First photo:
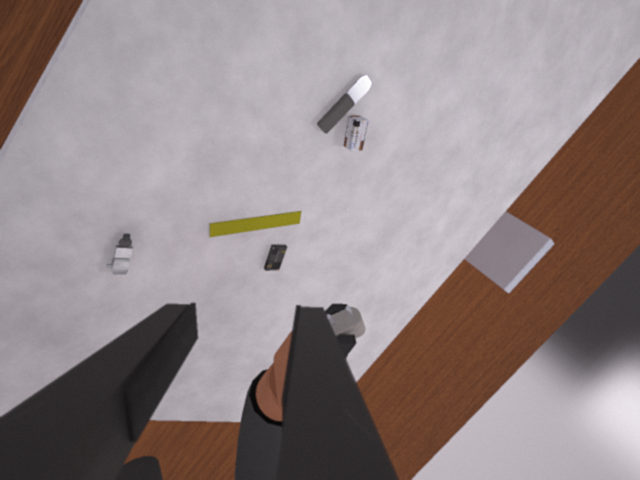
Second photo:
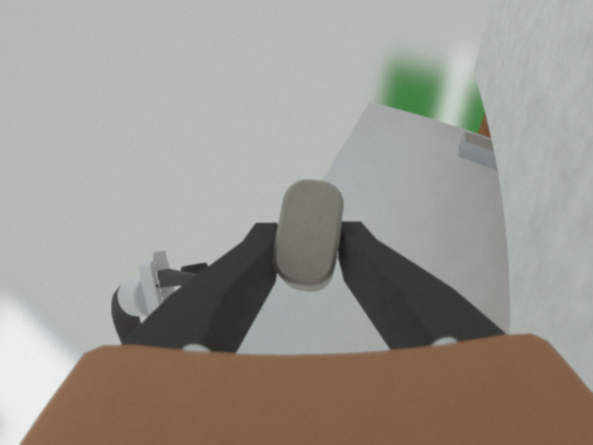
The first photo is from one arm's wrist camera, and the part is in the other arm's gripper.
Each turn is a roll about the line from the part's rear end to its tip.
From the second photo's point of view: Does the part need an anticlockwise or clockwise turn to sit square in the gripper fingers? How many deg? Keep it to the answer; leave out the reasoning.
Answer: 10.0° anticlockwise
